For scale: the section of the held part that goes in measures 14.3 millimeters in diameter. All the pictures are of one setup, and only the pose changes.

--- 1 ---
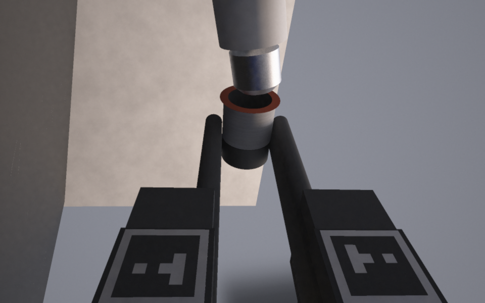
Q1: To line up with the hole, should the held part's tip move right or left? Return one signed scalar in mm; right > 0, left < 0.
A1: -2.2
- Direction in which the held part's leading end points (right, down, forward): [0.12, 0.85, 0.51]
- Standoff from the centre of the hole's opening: 6.7 mm

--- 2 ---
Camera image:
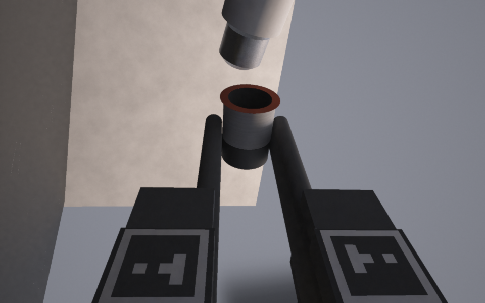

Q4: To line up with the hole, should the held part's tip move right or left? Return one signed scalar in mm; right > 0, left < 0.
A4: 5.0
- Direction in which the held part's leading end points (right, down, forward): [-0.30, 0.69, 0.66]
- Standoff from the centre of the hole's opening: 8.7 mm

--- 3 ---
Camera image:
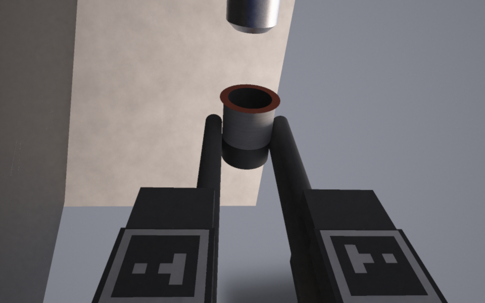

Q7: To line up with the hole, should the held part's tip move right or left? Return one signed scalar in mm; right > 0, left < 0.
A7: 1.6
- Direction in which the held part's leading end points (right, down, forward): [-0.07, 0.79, 0.61]
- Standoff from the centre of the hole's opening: 23.2 mm

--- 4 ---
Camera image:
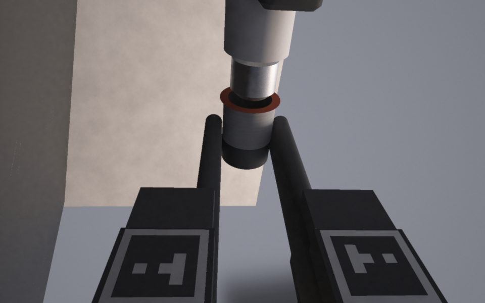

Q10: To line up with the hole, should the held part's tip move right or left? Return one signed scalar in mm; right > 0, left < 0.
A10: -0.5
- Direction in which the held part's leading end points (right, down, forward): [-0.07, 0.79, 0.61]
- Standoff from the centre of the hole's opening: 3.1 mm

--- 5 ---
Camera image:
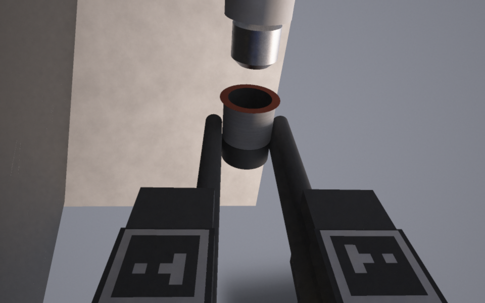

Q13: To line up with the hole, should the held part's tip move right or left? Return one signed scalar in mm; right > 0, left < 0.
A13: 0.0
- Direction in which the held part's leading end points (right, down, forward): [-0.07, 0.79, 0.61]
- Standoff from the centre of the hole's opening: 12.0 mm

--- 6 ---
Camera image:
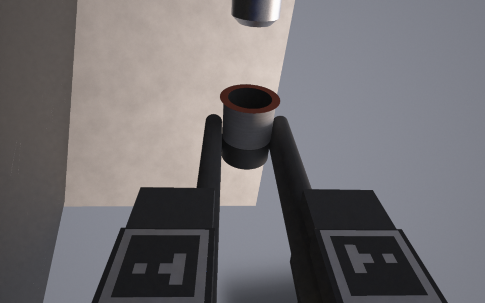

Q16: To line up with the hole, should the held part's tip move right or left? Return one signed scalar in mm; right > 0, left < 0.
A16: 0.7
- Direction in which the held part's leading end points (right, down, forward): [-0.06, 0.81, 0.58]
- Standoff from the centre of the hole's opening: 22.7 mm

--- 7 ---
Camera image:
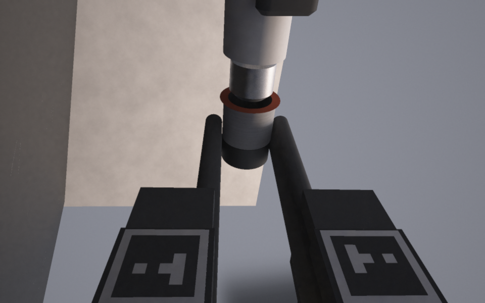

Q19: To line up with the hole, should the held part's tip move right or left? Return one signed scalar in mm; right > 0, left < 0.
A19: 0.0
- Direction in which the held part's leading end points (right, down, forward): [-0.07, 0.79, 0.61]
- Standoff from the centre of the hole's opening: 1.2 mm

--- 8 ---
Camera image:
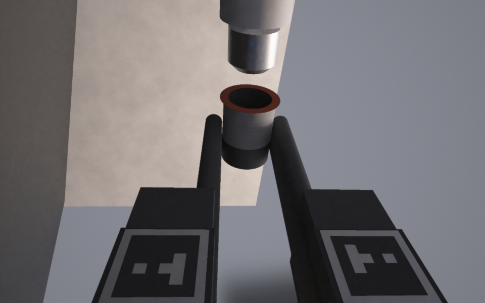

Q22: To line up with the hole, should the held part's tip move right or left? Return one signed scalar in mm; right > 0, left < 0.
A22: 0.5
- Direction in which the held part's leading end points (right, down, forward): [-0.05, 0.78, 0.62]
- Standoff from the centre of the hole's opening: 12.4 mm
